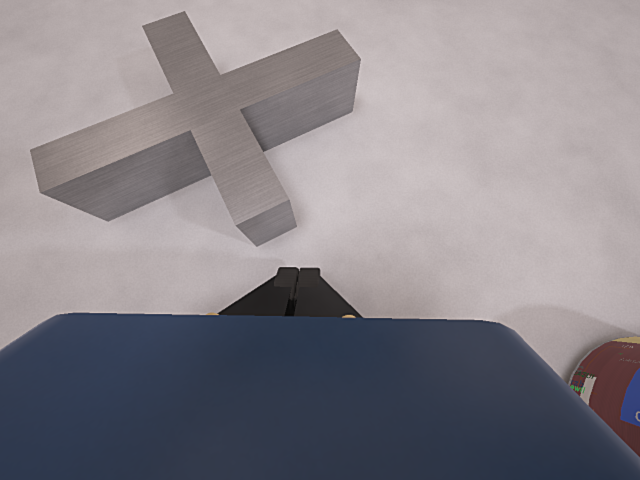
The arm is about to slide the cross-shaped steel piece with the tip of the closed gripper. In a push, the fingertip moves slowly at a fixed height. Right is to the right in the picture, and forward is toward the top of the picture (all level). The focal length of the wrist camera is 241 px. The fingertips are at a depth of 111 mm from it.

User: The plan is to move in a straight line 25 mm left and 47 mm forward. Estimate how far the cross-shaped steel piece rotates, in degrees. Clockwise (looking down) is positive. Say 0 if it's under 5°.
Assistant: 0
